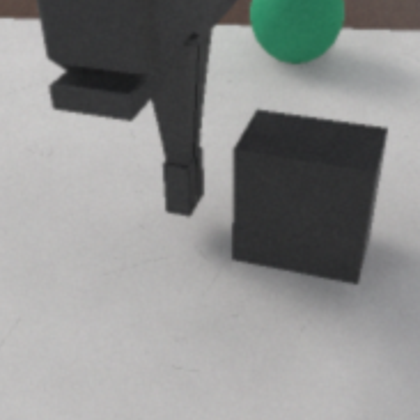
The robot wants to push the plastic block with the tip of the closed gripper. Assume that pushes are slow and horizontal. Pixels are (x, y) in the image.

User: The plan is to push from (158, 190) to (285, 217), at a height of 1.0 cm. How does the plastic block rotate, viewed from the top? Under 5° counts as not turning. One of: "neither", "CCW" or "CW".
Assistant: neither
